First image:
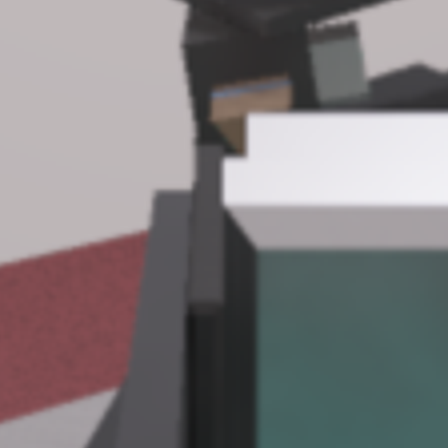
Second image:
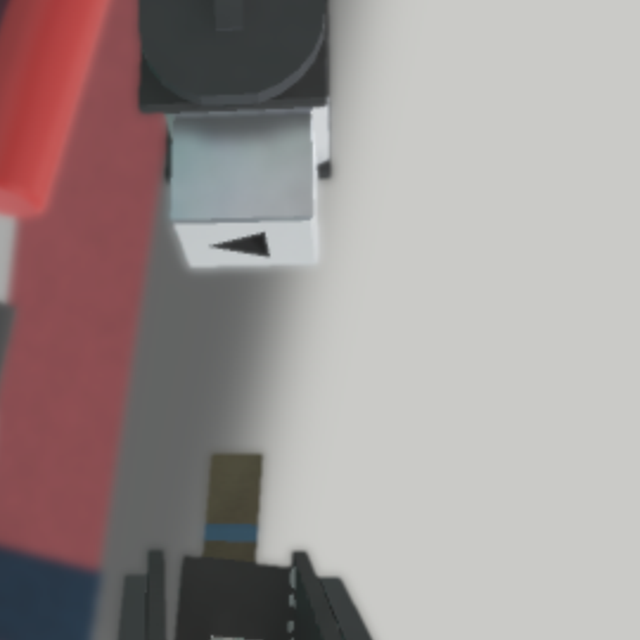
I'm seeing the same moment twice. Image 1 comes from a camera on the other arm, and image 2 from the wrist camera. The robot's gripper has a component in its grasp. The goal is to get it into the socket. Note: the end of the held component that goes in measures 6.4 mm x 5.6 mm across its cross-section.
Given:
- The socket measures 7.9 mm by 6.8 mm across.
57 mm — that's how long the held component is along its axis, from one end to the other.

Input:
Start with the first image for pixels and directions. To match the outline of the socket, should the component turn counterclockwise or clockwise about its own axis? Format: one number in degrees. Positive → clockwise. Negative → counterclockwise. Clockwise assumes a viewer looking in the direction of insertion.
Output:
-9.6
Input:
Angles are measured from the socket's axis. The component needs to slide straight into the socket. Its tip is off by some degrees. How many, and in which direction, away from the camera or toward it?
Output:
3.9 degrees, toward the camera.
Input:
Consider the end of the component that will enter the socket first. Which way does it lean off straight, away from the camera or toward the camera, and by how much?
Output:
Toward the camera, 3.9°
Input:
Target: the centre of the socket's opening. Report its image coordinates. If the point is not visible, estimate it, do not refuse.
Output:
[351, 226]
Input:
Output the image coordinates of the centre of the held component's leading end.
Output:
[254, 136]
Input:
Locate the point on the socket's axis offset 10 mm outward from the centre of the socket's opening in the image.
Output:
[343, 177]
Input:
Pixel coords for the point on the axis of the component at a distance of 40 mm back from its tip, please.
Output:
[254, 37]
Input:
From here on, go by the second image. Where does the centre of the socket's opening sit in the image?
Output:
[247, 245]
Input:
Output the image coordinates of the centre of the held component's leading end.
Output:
[244, 456]
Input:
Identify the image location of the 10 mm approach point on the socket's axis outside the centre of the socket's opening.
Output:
[246, 332]
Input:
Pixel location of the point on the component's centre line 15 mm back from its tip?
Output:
[233, 602]
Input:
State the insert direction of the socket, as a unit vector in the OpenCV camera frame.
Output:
[0.03, -0.91, 0.42]
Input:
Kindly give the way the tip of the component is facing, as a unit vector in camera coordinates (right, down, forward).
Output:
[0.10, -0.90, 0.42]
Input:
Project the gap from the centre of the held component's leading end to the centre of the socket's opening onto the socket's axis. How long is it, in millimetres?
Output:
22.0 mm
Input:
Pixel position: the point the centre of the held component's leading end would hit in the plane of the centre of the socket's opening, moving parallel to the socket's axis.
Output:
[245, 265]
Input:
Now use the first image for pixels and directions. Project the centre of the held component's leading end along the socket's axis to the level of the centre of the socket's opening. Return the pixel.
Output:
[258, 237]
